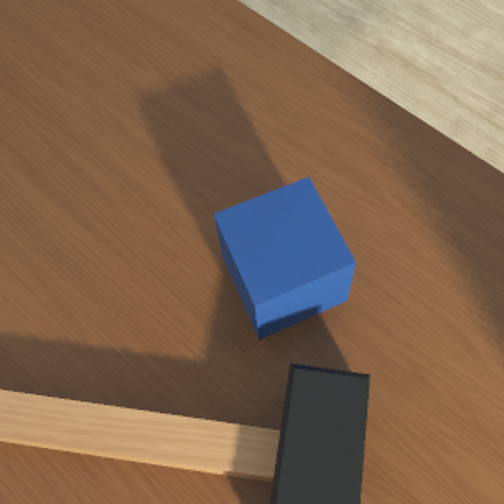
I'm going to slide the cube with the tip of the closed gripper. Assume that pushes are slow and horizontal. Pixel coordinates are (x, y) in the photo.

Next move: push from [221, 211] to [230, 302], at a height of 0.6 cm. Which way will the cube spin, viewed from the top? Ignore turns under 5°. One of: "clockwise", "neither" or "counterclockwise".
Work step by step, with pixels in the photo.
In the photo, it goes mostly down.
The center of mass is at [283, 259]. Projected to the push's height, it's at [283, 274].
The push's line passes left of the center of mass.
Pushing down, left of the center of mass, turns it counterclockwise.
Answer: counterclockwise
